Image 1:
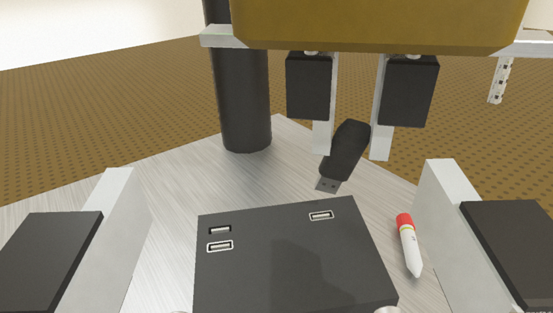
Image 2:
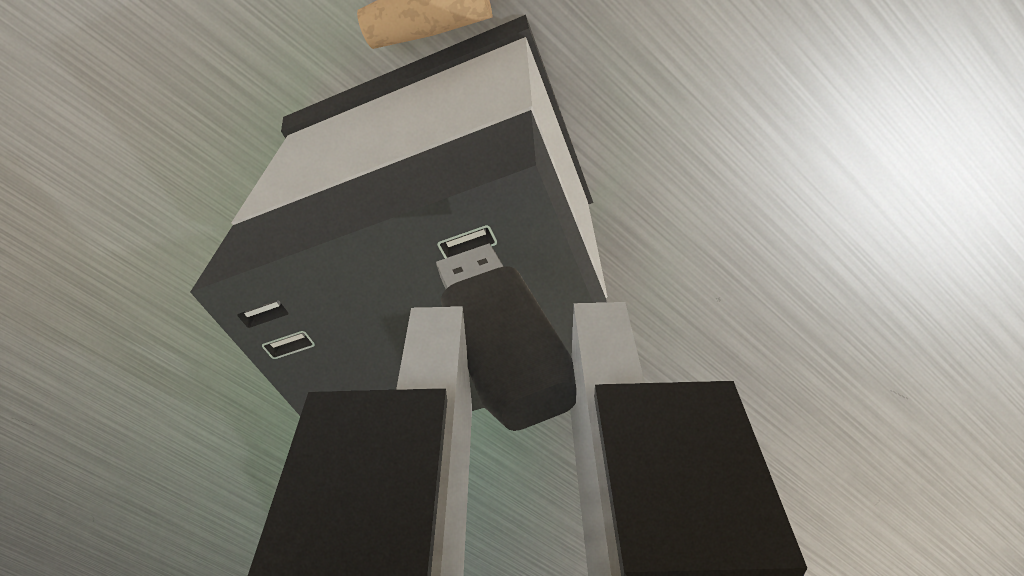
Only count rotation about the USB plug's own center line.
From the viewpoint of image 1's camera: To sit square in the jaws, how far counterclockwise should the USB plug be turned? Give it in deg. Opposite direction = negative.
-9.0
